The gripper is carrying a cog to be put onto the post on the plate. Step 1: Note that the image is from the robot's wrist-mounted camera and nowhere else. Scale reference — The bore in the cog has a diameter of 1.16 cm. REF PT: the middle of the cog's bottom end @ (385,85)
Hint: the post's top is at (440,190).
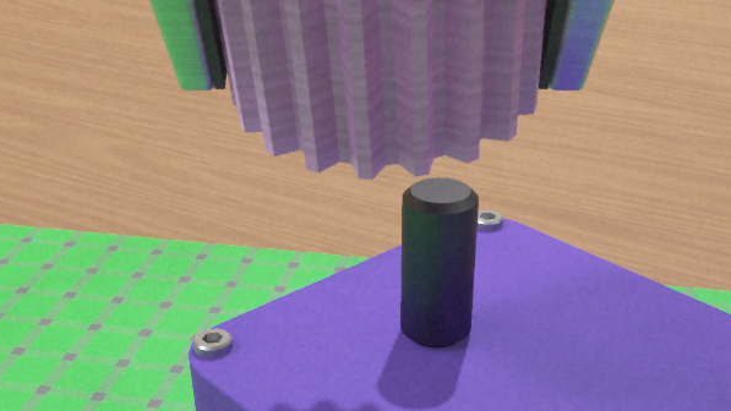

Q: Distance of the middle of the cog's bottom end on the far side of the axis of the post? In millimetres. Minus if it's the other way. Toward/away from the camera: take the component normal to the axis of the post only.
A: -8.0
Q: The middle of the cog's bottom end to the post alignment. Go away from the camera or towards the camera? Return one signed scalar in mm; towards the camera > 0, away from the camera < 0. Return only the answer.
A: -8.0
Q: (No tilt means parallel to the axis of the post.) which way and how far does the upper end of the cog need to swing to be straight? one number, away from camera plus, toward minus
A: +14°
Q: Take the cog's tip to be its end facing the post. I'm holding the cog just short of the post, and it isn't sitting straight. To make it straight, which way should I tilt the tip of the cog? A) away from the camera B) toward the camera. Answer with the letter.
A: B
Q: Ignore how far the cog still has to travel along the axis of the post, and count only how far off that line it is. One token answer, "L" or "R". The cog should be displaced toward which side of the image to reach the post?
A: R
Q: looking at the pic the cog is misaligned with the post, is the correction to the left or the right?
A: to the right
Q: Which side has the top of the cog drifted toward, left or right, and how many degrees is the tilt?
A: Left, 2°
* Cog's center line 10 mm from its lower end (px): (382,13)
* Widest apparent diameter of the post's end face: 60 px
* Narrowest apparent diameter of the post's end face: 25 px
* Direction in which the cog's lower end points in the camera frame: [0.05, 0.69, 0.72]
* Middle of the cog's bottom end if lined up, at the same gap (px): (445,66)
